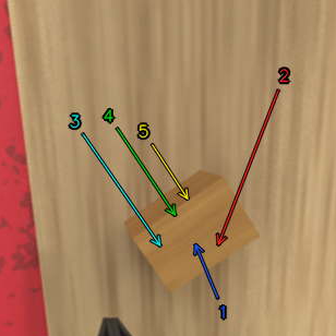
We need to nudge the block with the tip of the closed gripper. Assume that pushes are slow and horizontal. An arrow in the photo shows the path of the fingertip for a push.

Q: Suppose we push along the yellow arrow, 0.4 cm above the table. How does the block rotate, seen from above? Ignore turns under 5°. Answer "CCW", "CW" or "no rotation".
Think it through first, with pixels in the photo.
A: The push goes from (152, 144) to (187, 198).
In the photo, it goes mostly down.
The center of mass is at (186, 228). Projected to the push's height, it's at (180, 223).
The push's line passes right of the center of mass.
Pushing down, right of the center of mass, turns it clockwise.
Answer: CW
